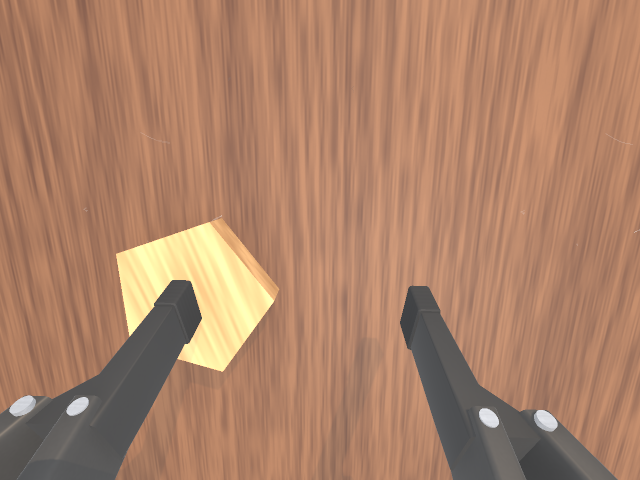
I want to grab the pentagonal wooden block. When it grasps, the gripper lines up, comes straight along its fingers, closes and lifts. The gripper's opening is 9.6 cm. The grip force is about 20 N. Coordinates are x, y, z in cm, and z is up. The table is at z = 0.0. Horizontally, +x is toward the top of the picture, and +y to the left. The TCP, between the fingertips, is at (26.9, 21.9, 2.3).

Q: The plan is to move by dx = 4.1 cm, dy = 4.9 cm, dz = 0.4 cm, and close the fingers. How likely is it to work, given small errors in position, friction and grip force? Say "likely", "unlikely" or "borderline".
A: unlikely
